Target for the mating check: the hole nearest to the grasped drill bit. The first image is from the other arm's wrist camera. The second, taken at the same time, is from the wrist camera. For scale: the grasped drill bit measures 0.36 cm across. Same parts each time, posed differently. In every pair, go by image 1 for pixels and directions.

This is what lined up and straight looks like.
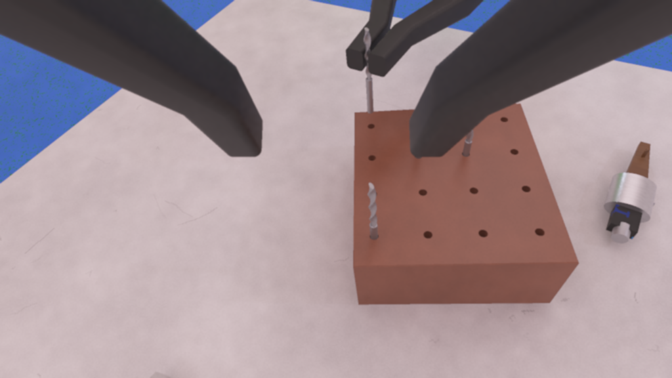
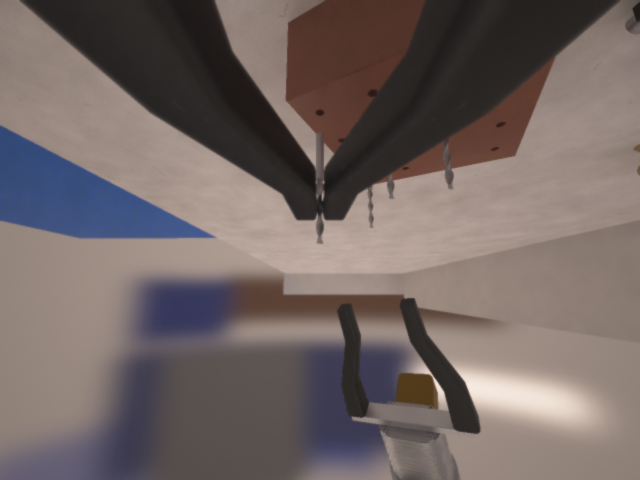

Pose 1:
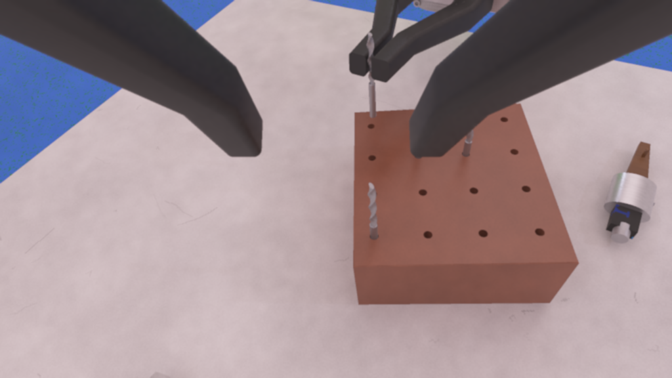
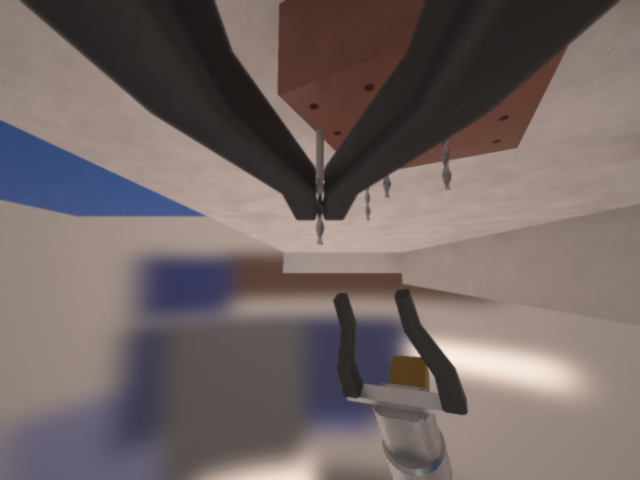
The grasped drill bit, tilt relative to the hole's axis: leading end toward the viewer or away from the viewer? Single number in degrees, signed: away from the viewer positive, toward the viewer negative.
0

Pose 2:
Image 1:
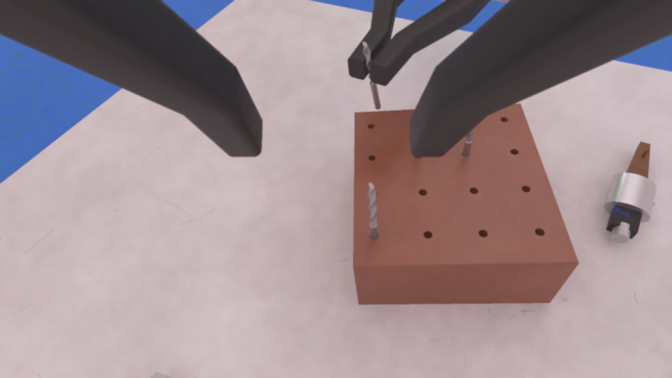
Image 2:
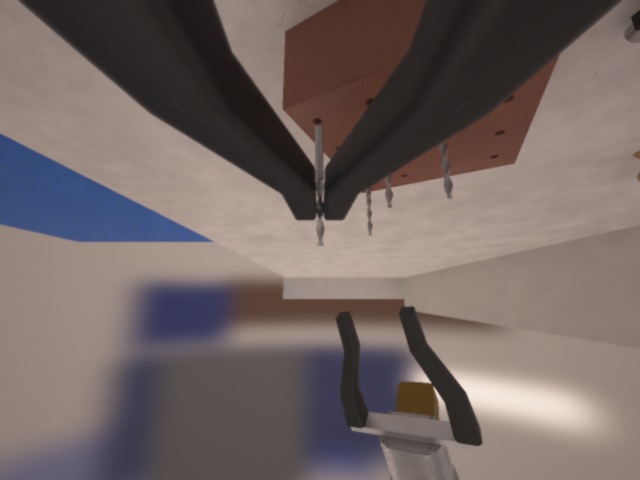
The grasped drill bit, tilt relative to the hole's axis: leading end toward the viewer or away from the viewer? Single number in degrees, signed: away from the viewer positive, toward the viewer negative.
13

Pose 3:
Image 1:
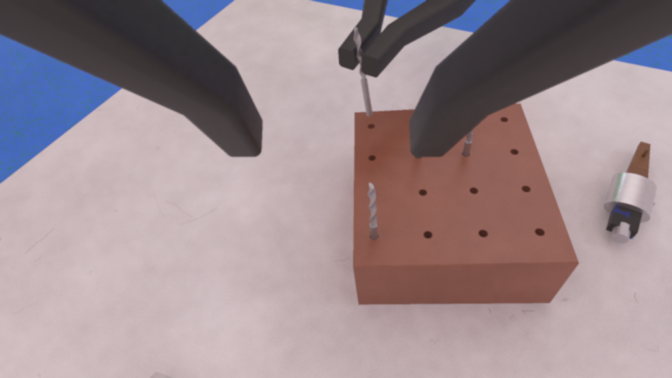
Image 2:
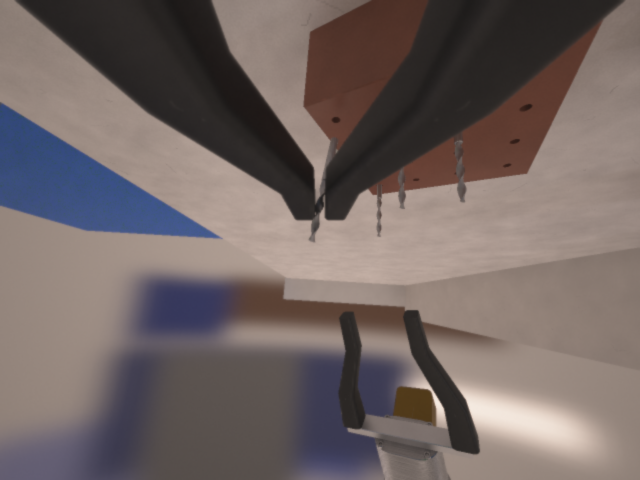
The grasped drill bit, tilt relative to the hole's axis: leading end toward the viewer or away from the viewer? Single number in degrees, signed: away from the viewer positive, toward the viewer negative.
-7

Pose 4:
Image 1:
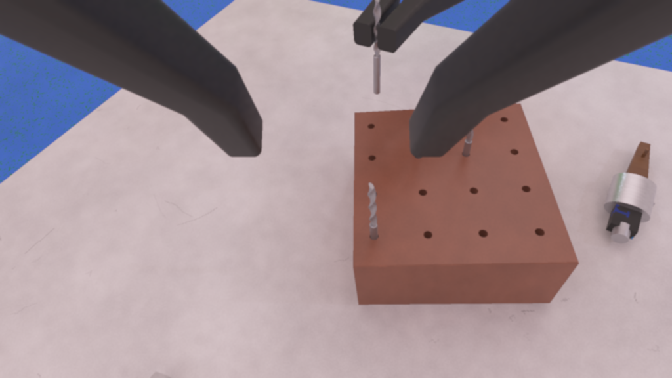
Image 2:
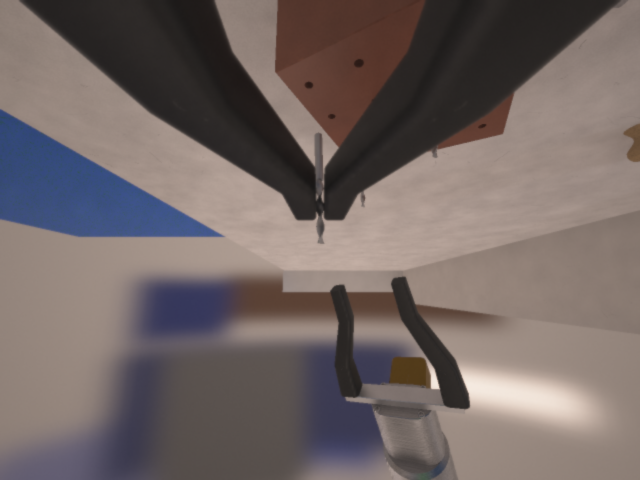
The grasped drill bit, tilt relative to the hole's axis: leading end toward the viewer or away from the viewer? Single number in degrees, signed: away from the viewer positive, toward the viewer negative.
0
